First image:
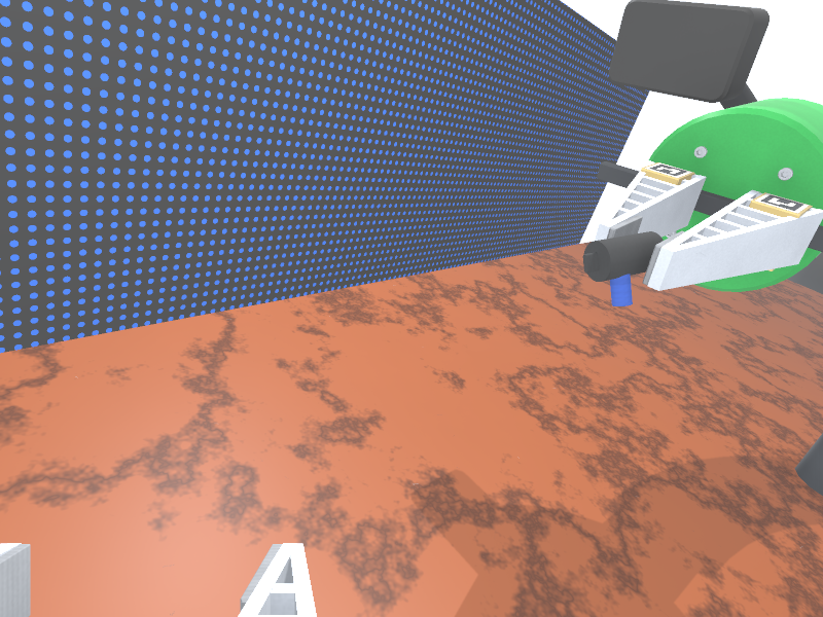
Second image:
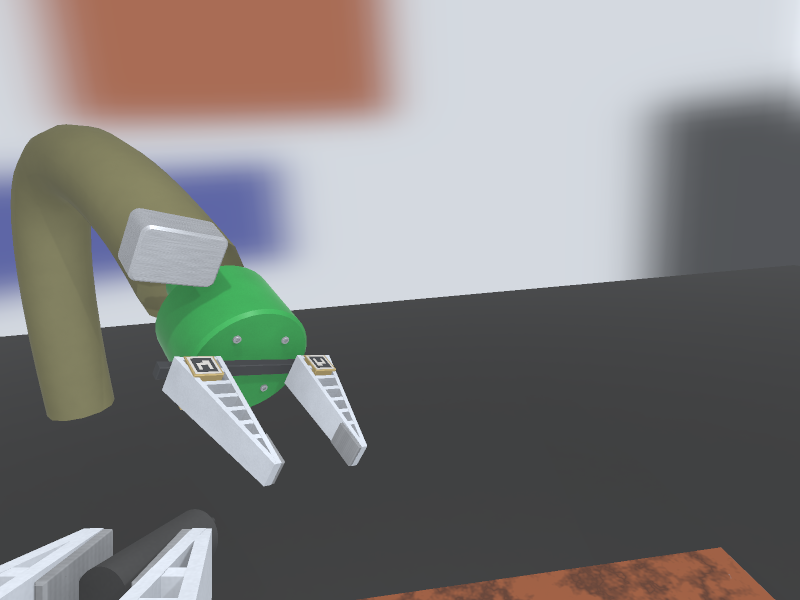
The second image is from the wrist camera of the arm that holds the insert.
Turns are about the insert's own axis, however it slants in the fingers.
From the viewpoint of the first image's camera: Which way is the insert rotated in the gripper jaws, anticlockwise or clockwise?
Anticlockwise
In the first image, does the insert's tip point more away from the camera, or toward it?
Toward
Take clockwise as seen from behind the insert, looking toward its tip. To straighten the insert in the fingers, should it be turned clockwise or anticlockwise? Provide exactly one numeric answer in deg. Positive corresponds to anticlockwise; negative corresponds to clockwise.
27
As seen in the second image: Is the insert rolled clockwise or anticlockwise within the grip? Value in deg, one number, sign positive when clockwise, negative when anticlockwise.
27
